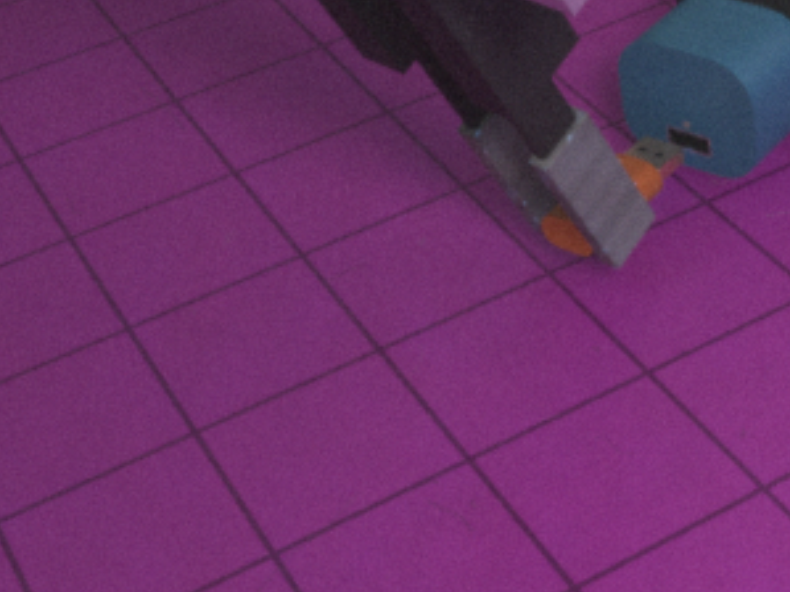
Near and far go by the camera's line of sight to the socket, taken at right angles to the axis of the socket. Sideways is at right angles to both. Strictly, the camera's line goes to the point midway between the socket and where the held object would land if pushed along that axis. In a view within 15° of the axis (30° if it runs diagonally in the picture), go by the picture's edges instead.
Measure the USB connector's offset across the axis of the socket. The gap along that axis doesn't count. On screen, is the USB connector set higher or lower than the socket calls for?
higher
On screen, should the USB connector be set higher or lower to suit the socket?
lower
